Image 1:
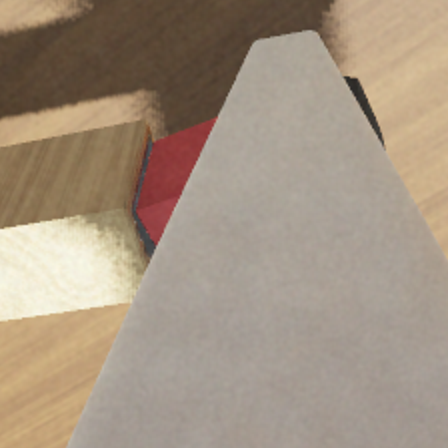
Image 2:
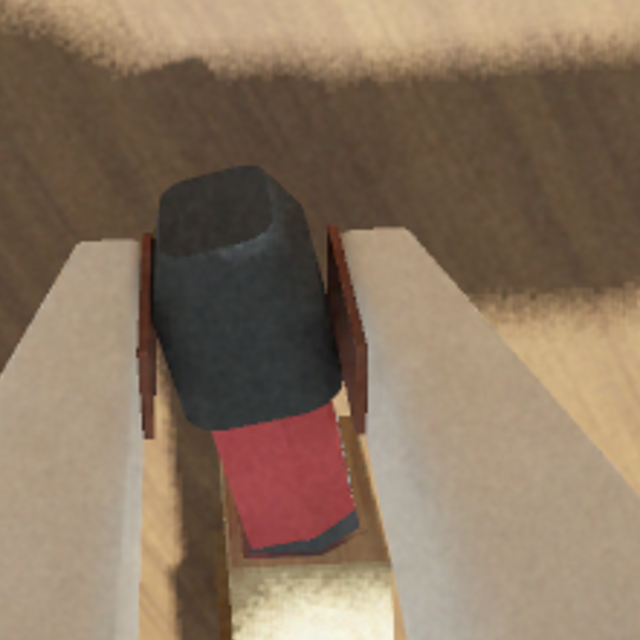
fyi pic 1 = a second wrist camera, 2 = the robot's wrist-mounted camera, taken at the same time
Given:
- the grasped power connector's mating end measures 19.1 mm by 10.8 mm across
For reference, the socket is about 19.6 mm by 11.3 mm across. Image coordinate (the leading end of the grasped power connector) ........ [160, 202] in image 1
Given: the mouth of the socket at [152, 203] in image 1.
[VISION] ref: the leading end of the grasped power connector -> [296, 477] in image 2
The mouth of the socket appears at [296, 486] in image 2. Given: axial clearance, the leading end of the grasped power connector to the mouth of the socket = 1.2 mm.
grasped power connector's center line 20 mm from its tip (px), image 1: [282, 158]
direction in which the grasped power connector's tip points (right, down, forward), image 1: [-0.88, 0.36, 0.30]
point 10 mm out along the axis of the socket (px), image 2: [292, 410]
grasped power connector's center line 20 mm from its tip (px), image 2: [249, 325]
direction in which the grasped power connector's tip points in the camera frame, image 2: [0.32, 0.85, 0.41]
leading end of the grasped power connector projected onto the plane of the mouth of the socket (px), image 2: [297, 487]
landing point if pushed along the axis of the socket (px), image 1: [152, 204]

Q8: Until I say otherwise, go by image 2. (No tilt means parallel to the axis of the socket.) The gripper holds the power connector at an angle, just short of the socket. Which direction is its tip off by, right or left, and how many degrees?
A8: Right, 11.2 degrees

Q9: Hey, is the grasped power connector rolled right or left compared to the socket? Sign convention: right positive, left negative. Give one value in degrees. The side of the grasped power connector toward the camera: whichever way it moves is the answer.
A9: -1.3
